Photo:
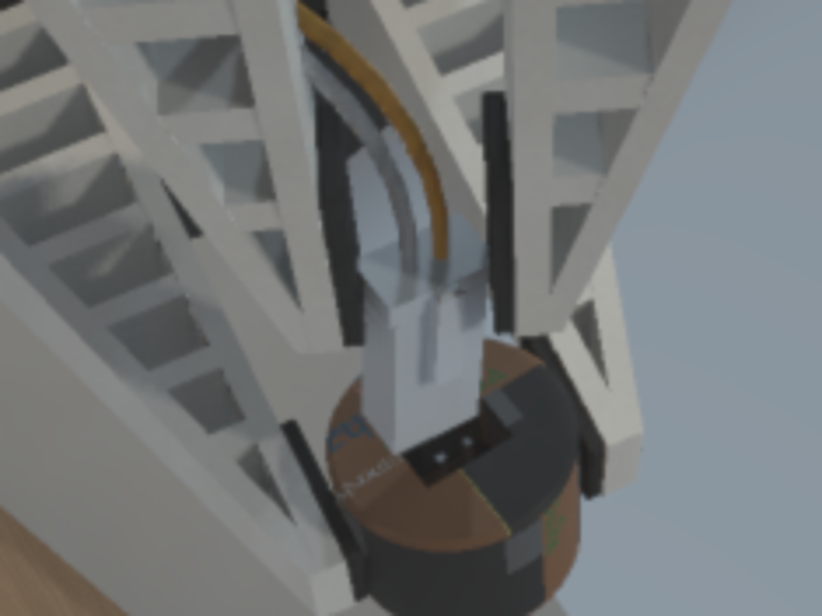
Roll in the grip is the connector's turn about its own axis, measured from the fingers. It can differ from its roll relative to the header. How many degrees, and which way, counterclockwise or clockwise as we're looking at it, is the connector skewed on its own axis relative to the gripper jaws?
30 degrees counterclockwise
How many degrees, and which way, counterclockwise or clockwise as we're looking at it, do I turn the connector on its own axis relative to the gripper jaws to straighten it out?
30 degrees clockwise
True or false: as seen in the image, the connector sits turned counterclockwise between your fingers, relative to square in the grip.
True
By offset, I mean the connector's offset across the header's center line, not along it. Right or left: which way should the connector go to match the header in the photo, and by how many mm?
Right, 2.7 mm
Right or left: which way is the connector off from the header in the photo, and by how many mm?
Left, 2.7 mm
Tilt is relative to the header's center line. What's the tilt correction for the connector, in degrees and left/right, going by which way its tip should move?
8° right
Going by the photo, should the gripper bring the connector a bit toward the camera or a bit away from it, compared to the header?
A bit toward the camera, 1.0 mm.
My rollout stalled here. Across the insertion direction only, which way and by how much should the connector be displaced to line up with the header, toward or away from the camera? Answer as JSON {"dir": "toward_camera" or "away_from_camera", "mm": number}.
{"dir": "toward_camera", "mm": 1.0}
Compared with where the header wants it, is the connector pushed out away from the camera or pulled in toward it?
Pushed out
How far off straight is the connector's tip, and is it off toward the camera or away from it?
3°, toward the camera
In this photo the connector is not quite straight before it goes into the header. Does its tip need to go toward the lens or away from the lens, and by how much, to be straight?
Away from the lens, 3°
